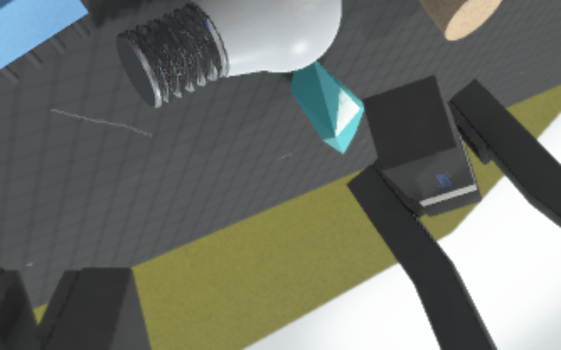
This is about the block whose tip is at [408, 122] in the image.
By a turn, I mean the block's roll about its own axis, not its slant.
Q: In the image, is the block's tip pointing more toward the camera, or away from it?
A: Toward
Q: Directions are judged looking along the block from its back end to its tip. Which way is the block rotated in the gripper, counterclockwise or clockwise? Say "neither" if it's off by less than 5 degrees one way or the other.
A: Counterclockwise
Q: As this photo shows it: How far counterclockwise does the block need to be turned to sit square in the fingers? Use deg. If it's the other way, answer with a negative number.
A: 22
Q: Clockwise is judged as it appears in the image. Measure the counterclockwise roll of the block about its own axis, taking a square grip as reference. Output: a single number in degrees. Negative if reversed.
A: -22
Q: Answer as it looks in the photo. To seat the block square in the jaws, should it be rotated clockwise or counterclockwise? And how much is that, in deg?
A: 22 degrees counterclockwise
